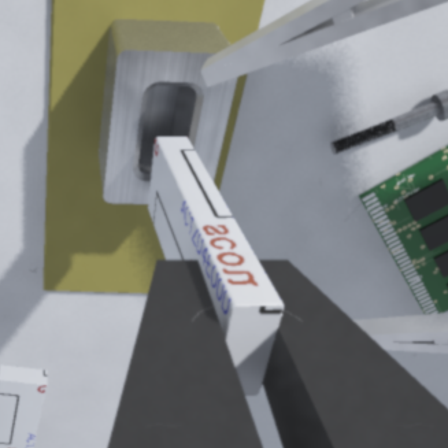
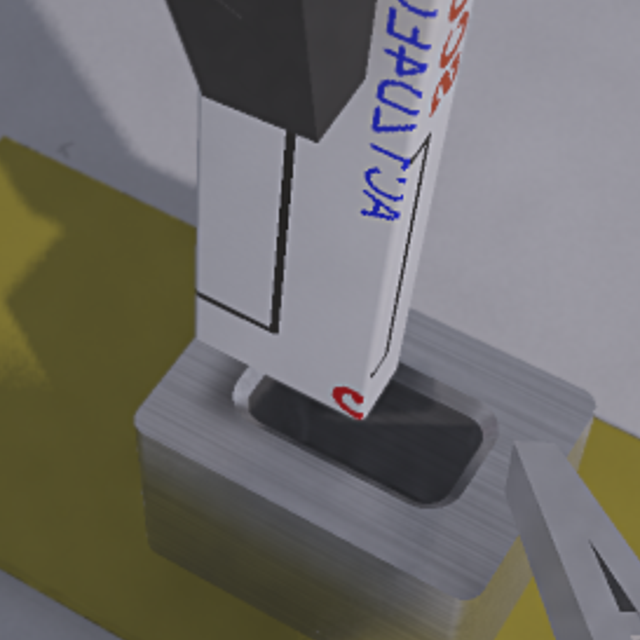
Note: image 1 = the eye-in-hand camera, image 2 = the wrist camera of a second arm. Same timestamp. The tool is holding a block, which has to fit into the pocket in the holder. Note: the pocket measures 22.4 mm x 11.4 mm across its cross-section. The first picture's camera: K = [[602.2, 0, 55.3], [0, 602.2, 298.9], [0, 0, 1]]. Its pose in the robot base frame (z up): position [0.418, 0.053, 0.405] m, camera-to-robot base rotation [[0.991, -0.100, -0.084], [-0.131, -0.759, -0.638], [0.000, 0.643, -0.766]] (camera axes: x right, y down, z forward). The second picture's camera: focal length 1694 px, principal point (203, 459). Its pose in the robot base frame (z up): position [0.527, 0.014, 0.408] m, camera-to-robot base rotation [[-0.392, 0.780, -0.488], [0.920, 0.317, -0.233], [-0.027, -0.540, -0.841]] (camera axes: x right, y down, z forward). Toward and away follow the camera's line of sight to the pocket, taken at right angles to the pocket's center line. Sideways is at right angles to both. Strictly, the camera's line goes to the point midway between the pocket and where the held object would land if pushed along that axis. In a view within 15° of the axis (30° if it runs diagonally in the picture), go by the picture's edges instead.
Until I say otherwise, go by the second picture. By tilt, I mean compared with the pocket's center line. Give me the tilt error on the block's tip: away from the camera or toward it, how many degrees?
Away from the camera, 4°
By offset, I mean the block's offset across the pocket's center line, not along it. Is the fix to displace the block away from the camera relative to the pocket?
No
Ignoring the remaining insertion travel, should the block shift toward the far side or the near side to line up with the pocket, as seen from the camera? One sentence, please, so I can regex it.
It should shift toward the near side.
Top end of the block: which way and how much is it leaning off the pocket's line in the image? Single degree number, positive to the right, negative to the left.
2°
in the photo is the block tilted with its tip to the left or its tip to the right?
left
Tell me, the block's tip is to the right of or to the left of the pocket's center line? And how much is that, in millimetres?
left, 7 mm
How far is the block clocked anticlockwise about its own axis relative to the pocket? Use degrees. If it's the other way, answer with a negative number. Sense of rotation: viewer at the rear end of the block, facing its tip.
2
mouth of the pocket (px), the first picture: (166, 134)
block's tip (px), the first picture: (167, 174)
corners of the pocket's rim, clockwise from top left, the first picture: (149, 87), (199, 89), (182, 177), (137, 176)
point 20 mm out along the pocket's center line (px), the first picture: (180, 175)
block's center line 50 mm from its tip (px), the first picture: (221, 297)
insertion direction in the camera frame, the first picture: [0.00, -0.64, 0.77]
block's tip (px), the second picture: (295, 351)
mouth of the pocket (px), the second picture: (364, 411)
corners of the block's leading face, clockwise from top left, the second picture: (232, 282), (399, 364), (362, 423), (192, 338)
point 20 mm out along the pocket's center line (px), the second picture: (376, 283)
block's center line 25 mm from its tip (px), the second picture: (312, 191)
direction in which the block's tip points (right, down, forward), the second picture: [-0.01, 0.48, 0.88]
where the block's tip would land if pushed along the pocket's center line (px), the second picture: (294, 381)
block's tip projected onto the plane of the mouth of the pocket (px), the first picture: (164, 164)
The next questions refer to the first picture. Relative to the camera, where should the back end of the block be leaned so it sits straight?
Away from the camera
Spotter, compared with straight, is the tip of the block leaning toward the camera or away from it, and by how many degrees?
Away from the camera, 3°
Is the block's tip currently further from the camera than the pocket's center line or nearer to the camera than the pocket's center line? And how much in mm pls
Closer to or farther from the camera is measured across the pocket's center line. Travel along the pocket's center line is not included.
further, 7 mm
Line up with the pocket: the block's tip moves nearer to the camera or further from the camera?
nearer
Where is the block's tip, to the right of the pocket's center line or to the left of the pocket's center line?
left
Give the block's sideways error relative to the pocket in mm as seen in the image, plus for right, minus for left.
-3 mm
